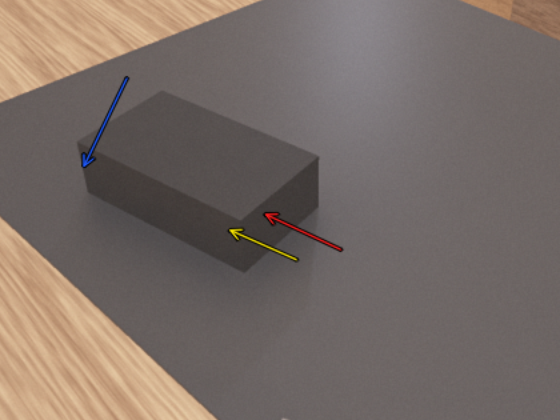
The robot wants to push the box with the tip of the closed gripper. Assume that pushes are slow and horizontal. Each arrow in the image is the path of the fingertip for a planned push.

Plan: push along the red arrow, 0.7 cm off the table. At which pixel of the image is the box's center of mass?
[200, 174]

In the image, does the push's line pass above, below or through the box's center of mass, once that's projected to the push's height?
Through it

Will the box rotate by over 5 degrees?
No
